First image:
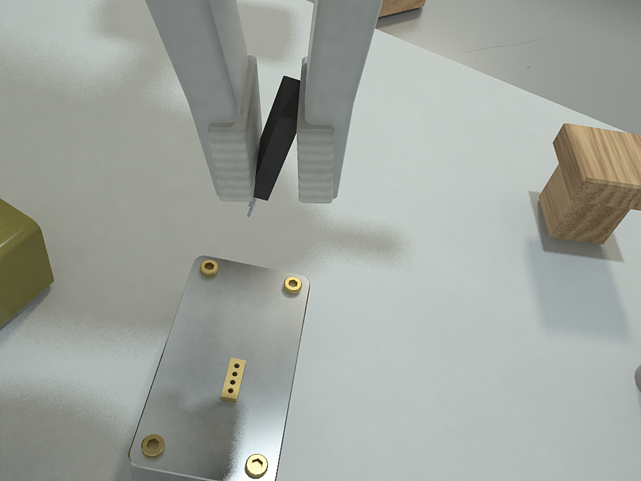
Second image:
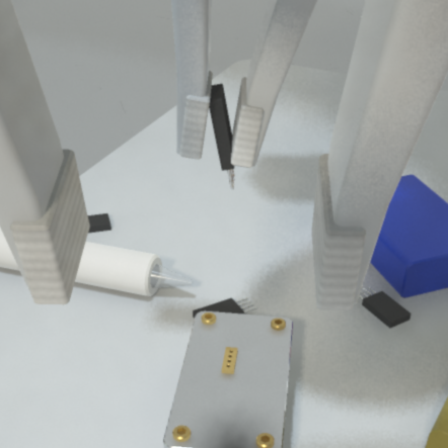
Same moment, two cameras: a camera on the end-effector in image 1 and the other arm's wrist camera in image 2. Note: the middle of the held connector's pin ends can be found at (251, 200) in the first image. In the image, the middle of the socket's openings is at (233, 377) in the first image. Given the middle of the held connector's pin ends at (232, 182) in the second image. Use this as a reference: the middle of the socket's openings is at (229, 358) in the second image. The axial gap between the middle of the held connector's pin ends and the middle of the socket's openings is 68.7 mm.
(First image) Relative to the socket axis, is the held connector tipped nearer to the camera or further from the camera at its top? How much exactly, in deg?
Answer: Nearer, 1°
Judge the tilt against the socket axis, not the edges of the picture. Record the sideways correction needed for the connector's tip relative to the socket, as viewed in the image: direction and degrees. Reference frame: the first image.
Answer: Right, 10°
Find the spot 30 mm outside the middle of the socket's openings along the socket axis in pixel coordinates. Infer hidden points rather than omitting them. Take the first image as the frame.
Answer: (241, 317)
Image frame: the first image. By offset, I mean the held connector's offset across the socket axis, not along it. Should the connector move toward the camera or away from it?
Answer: toward
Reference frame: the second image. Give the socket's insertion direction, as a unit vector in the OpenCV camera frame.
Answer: [-0.01, 0.75, 0.67]
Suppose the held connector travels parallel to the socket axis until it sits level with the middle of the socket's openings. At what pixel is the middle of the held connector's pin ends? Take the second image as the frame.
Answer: (232, 361)
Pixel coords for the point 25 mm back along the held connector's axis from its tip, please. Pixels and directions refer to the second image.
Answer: (216, 95)
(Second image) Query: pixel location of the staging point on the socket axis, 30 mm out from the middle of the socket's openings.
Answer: (229, 289)
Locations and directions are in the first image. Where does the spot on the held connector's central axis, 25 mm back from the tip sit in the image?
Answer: (290, 101)
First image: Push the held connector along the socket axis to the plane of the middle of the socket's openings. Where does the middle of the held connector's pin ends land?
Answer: (231, 373)
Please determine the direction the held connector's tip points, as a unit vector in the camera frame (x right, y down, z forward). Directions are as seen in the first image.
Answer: [-0.34, 0.60, 0.73]
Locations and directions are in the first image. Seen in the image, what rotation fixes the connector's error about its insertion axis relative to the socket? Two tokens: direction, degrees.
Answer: clockwise 6
